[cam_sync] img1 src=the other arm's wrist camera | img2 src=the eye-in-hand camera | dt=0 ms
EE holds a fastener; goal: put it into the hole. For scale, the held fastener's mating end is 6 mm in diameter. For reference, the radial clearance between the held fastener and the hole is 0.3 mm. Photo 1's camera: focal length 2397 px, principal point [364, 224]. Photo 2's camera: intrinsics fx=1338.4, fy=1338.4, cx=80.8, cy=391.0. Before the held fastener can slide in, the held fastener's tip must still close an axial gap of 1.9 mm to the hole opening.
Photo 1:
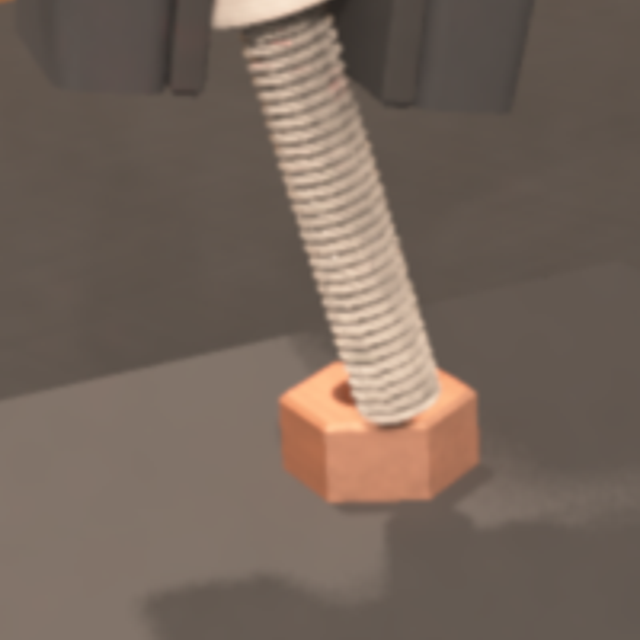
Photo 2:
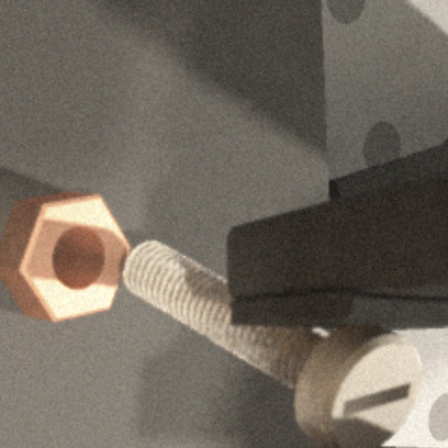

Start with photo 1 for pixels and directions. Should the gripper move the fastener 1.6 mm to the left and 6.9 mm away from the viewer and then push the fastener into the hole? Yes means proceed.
No. Swing the fastener's tail end 13° to the right and 5° away from the viewer, pivoting on its tip. Then make that move, and slide it straight in.
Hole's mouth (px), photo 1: [377, 391]
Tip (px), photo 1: [400, 402]
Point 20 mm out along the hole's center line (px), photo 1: [365, 114]
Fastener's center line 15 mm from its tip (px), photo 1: [338, 201]
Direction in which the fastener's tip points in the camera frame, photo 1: [0.27, 0.89, 0.37]
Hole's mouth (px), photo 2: [78, 258]
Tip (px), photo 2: [145, 267]
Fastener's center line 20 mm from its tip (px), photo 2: [271, 339]
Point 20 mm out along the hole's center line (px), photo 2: [208, 277]
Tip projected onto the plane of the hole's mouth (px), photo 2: [133, 265]
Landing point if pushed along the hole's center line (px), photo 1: [401, 428]
